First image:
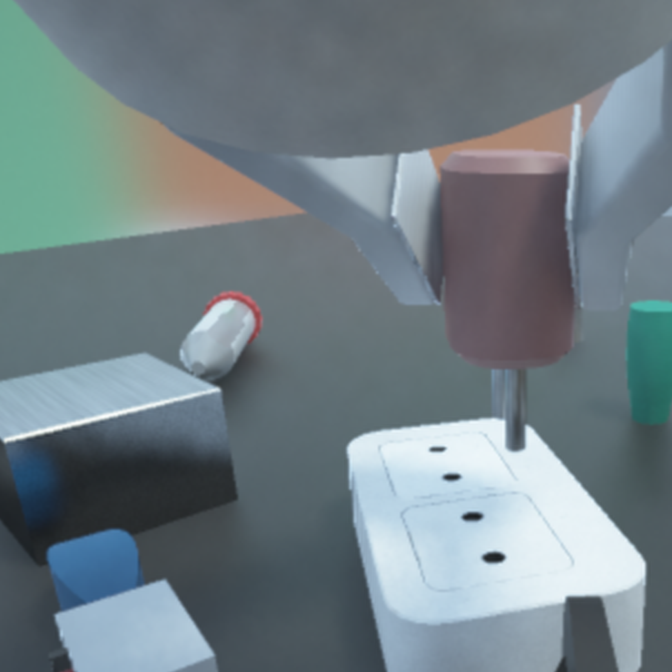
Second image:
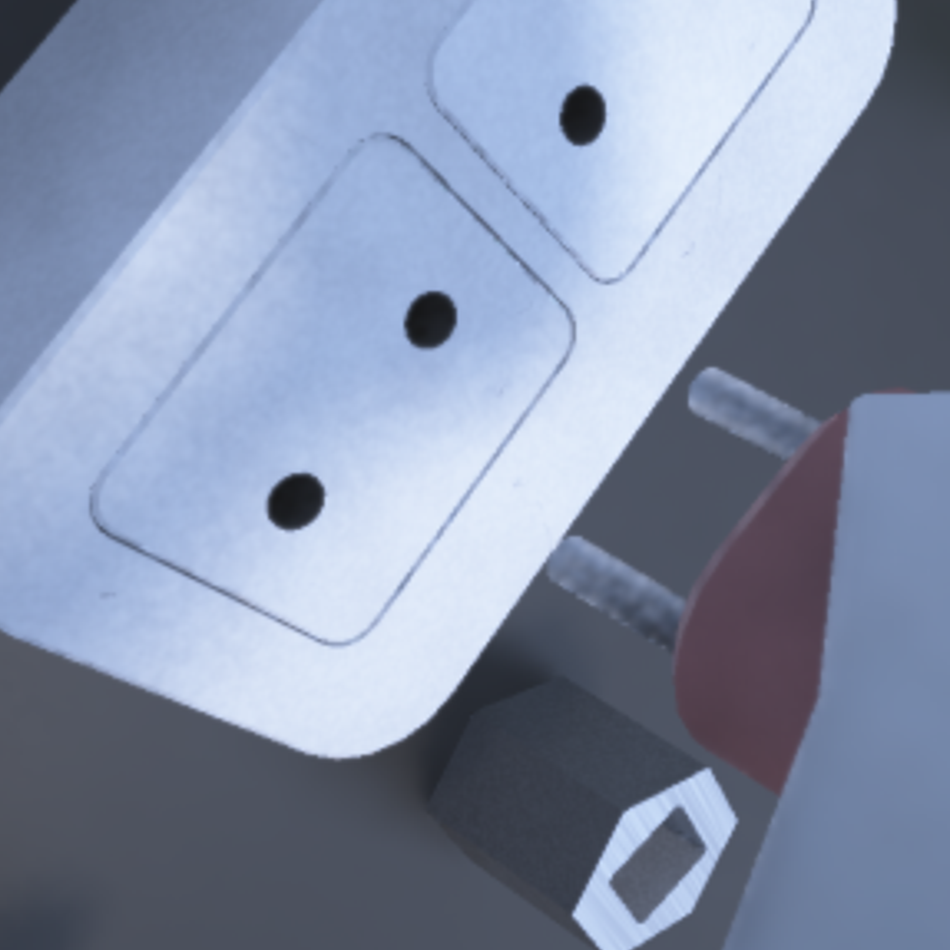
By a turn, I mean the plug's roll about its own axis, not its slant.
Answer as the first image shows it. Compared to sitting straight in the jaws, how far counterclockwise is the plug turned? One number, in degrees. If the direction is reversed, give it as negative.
+18
